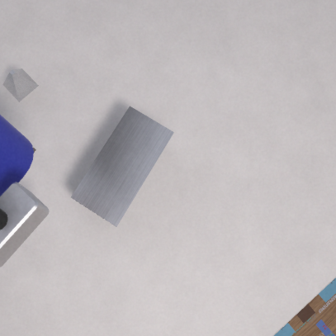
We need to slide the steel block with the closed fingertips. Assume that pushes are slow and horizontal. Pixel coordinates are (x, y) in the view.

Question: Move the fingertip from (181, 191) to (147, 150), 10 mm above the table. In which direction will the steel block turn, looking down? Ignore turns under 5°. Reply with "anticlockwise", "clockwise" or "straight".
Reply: anticlockwise
